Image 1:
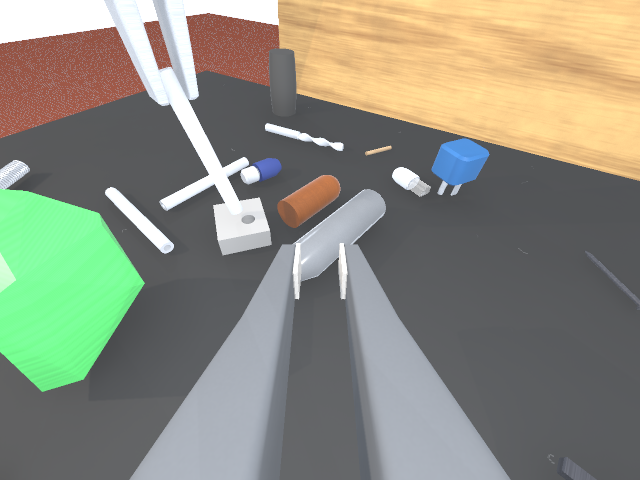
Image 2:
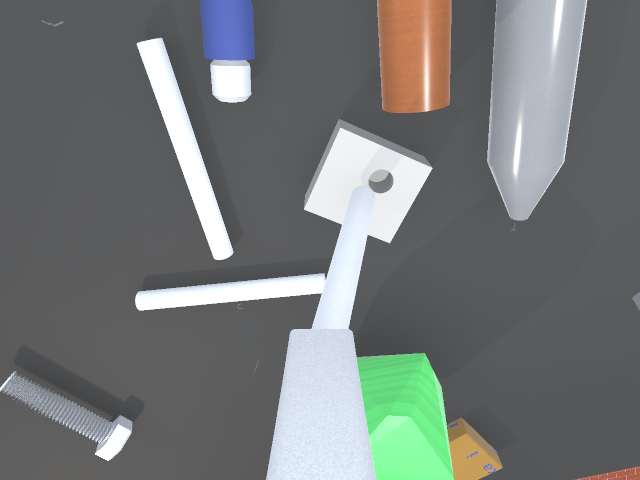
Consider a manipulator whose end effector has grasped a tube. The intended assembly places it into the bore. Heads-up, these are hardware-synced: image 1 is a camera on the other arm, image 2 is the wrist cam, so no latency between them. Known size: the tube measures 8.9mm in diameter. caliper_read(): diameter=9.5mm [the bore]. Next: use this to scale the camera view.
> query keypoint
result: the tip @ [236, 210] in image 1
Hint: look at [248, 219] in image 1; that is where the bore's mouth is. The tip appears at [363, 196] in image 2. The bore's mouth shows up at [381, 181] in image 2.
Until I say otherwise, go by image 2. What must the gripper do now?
Swing the tube's rear end 13.8° to the right and 5.0° nearer to the camera, pivoting on its tip. Move the tube 7.9 mm to the right and 1.5 mm nearer to the camera. Then slide it straight in.
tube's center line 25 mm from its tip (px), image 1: [220, 180]
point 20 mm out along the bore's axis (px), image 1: [243, 196]
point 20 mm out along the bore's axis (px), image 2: [388, 201]
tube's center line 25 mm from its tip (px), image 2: [353, 235]
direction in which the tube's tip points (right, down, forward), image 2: [0.20, -0.58, 0.79]
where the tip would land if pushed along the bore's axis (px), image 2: [361, 191]
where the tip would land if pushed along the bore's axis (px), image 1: [238, 216]
